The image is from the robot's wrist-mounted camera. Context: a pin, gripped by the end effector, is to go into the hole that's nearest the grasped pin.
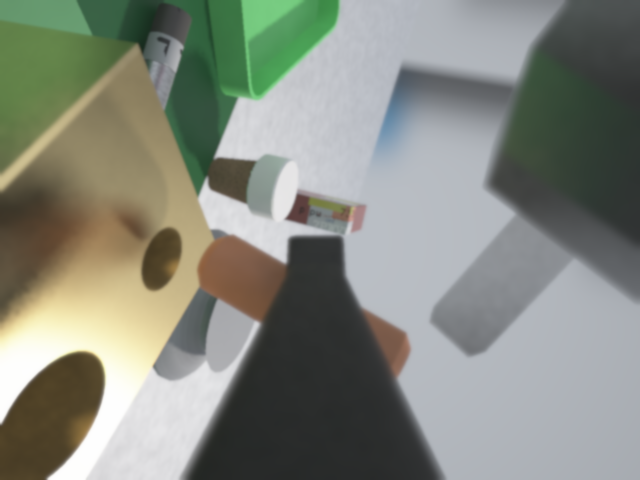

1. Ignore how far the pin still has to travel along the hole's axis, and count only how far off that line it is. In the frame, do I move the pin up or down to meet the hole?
down
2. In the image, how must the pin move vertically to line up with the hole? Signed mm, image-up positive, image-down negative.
-3 mm
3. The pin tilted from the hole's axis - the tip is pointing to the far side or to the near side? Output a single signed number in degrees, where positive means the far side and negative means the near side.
-7
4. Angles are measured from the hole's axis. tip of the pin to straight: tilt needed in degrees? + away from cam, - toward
+7°
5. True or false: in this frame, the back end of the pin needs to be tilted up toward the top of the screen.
True
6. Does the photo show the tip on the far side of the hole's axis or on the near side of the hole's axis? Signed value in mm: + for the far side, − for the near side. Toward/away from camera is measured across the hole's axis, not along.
+2
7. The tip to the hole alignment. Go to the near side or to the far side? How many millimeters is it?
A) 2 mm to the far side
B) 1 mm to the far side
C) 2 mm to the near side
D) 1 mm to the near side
C
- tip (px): (209, 256)
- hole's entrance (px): (162, 259)
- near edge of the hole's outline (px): (144, 254)
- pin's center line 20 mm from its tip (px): (310, 315)
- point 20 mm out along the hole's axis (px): (270, 291)
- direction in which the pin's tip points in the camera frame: [-0.87, -0.48, 0.15]
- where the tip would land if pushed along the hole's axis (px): (173, 245)
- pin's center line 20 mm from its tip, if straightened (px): (319, 288)
